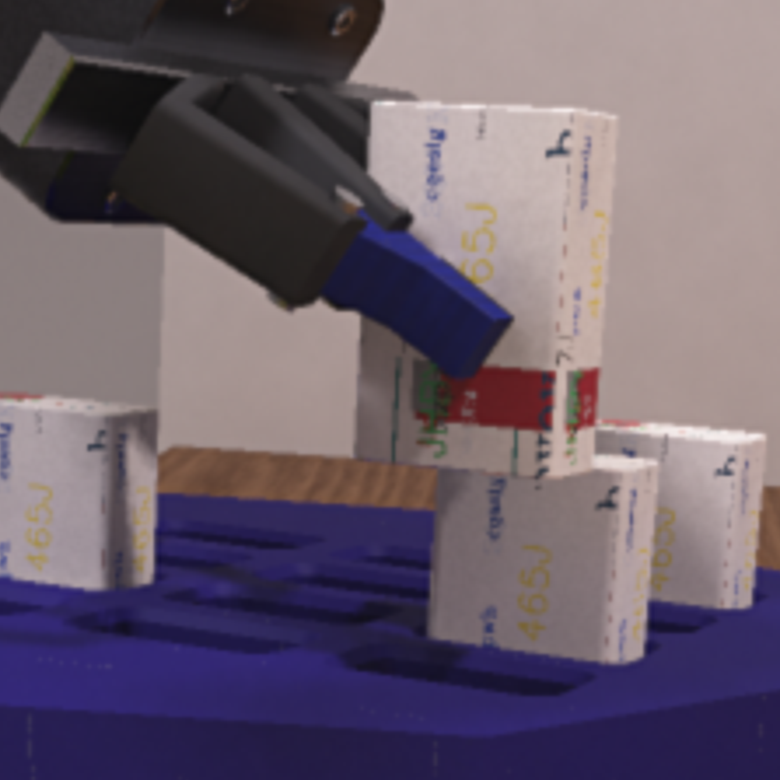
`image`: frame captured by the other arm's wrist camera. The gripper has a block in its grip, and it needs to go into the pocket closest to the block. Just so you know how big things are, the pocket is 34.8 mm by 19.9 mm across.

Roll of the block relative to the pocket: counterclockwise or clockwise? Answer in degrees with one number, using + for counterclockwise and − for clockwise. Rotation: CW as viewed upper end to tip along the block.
0
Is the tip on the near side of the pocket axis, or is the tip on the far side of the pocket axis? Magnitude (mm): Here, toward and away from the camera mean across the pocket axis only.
Can't tell exactly from this view: somewhere between 8 mm to the near side and 4 mm to the far side. A closer look or another angle would help.
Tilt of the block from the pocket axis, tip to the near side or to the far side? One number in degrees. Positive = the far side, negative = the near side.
0
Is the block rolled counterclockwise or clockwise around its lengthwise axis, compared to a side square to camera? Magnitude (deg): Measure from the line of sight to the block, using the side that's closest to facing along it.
Clockwise, 22 degrees
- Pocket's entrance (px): (459, 668)
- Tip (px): (472, 465)
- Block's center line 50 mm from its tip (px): (494, 120)
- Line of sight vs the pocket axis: 79 degrees
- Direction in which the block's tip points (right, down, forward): [-0.06, 0.98, 0.20]
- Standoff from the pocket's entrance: 31 mm
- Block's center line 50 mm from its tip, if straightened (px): (495, 120)
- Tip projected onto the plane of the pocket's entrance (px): (459, 668)
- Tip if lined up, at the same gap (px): (473, 465)
